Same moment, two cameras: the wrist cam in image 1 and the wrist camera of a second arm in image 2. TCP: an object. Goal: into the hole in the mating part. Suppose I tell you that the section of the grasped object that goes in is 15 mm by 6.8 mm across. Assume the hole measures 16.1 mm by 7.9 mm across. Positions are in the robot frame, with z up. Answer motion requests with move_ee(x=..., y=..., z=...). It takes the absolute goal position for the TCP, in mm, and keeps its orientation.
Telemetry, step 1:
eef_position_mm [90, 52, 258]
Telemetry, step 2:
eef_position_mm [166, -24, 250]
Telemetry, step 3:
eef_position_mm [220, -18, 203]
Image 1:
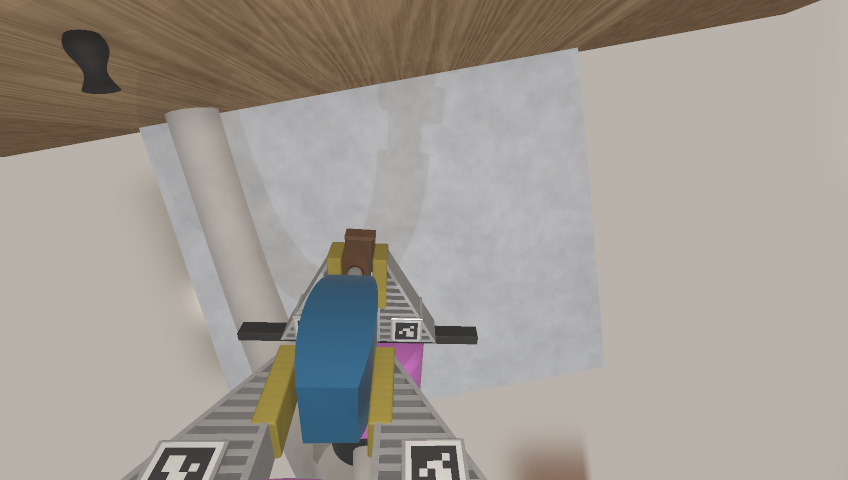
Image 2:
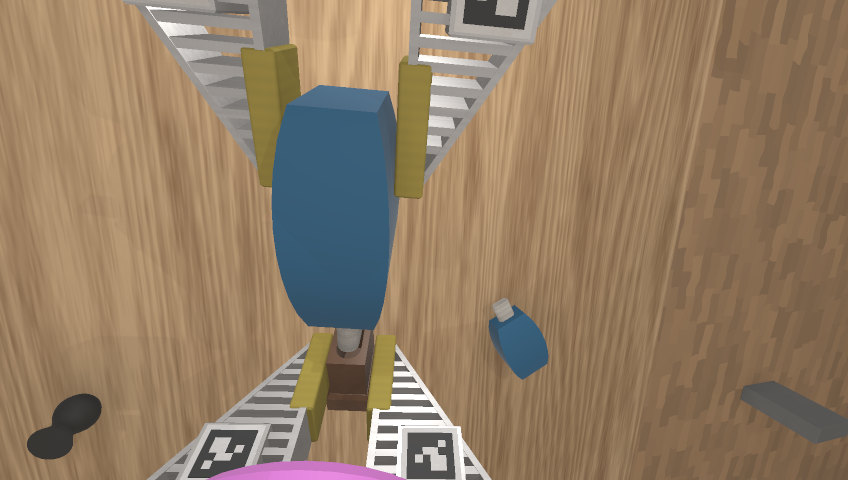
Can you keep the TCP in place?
move_ee(x=220, y=-18, z=203)
